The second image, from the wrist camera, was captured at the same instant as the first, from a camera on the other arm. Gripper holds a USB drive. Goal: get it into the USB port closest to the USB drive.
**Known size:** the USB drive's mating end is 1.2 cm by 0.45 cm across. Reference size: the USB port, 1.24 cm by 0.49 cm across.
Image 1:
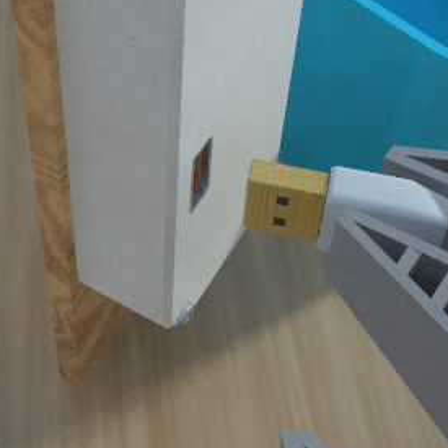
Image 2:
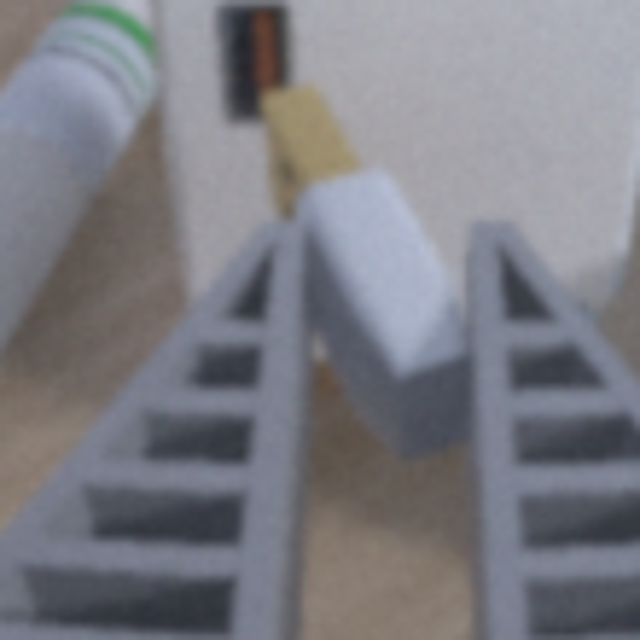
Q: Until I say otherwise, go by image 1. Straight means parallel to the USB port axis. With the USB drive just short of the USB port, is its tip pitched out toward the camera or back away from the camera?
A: Out toward the camera
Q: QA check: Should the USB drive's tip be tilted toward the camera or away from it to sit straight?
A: The tip should be tilted 10° away from the camera.
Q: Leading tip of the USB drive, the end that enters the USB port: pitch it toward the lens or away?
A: Away
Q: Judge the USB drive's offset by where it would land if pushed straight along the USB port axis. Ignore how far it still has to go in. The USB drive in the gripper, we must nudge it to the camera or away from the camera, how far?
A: To the camera, 3.8 mm.
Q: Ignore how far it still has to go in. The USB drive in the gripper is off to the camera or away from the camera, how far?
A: Away from the camera, 3.8 mm.
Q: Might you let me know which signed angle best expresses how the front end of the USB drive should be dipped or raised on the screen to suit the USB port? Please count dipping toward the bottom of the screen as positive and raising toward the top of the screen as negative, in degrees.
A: -14°
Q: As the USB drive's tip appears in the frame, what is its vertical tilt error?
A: Tip tilted down
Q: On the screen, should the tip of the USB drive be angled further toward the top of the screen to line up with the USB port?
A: Yes
